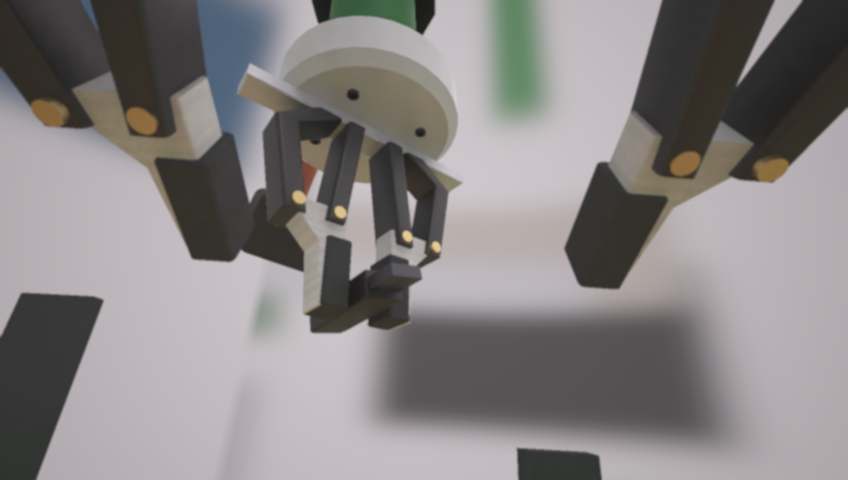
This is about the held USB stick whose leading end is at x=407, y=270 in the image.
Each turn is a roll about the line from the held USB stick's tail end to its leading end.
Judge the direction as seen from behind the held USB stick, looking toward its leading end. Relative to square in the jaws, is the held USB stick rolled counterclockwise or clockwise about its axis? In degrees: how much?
clockwise, 8.7 degrees
